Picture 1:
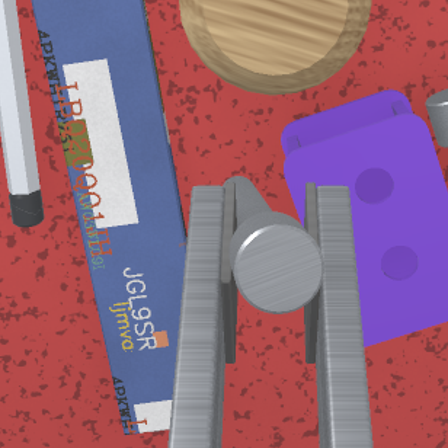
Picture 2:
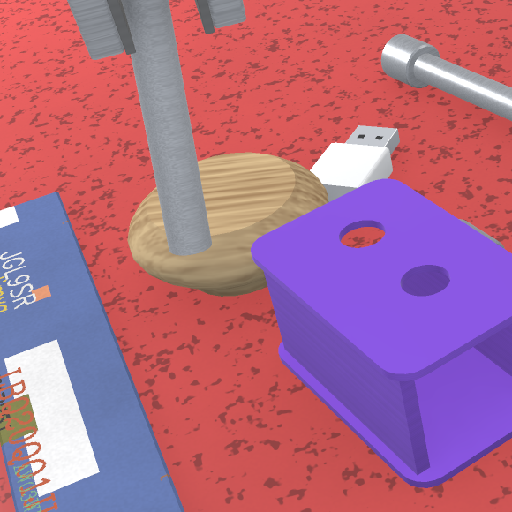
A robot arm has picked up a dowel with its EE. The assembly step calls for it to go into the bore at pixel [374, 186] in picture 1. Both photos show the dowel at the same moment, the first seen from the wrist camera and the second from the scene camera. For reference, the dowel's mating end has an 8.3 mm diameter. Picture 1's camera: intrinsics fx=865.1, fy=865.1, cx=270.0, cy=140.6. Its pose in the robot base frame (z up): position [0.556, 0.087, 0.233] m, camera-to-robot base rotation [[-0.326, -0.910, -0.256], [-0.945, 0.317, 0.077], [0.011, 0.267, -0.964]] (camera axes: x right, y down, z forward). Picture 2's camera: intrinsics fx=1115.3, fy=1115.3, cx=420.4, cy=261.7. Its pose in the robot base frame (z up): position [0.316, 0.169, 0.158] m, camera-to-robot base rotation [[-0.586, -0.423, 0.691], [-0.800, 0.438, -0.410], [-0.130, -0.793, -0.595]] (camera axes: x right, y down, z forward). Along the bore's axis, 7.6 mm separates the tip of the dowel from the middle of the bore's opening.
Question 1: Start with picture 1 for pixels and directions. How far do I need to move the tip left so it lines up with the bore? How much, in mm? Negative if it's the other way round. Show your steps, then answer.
Tip at (238, 193), bore at (374, 186)
Gap along the axis ≈ 7.6 mm
Pushed straight in, it lands at (239, 183)
Its miss has a component of 133.1 px left
Scale that way ≈ 4.04 px/mm
Offset = 133.1 / 4.04 = 32.9 mm
Answer: -32.9

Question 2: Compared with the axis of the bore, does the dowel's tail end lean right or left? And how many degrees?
right, 8 deg

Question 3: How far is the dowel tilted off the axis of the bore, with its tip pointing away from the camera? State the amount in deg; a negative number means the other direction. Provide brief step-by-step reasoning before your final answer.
If it were straight, the dowel would be seen about 19° from end-on
It's seen about 9° from end-on
Its tail end leans 19 - 9 = 10° closer to the camera, so its tip points farther from the camera
Answer: 10

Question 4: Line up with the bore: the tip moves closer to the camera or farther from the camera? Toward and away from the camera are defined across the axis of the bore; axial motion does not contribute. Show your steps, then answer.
Picture 1: tip at (238, 193), bore at (374, 186)
Picture 2: tip at (190, 246), bore at (362, 233)
Let g be the gap along the axis, d the offset away from picture 1's camera, and s the offset to the right in picture 1
s ≈ -32.9 mm
In picture 1 it looks -10.2 mm out along the axis: 0.34 g + 0.92 d + 0.21 s = -10.2
In picture 2 it looks 4.0 mm out along the axis: 0.82 g - 0.54 d + 0.17 s = 4.0
Solving: g = 7.5 mm, d = -6.4 mm
Answer: farther
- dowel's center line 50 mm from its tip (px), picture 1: (259, 231)
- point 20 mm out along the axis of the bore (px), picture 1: (385, 214)
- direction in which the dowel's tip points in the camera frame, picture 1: [-0.11, -0.08, 0.99]
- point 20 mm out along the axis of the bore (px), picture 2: (345, 149)
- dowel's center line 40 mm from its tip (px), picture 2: (152, 44)
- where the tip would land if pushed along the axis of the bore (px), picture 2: (200, 277)
